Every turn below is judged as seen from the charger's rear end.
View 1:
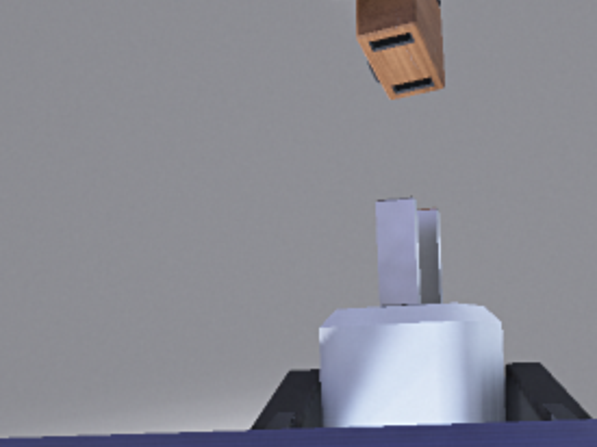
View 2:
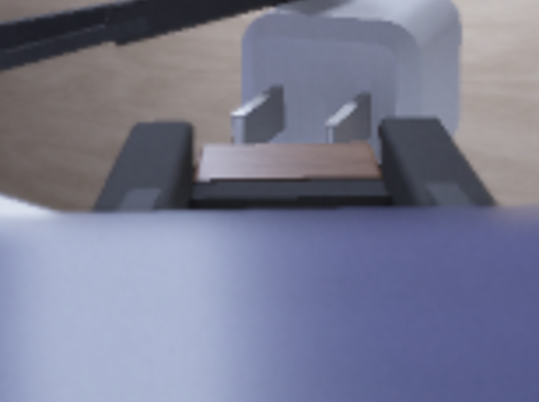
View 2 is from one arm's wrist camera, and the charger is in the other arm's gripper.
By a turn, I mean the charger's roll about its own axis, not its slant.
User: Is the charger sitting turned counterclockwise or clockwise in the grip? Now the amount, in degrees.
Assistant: counterclockwise, 18°

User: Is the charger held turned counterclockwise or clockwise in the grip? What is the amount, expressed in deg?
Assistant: counterclockwise, 18°
